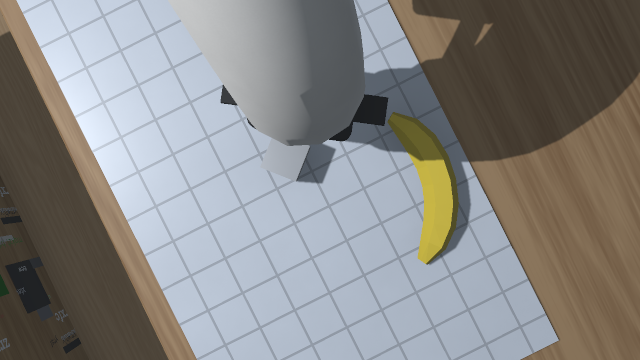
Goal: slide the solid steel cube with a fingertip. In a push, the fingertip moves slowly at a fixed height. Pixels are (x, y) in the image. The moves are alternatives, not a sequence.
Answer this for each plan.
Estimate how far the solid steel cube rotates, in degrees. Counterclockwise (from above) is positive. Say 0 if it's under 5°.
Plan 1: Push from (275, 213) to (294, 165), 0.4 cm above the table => 22
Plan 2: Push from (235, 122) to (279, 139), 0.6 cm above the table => -24
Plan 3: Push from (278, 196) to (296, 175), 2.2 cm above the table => 22
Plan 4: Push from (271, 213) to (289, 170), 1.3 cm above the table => 16
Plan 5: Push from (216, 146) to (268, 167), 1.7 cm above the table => 23
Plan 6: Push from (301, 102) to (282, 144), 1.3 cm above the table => 17
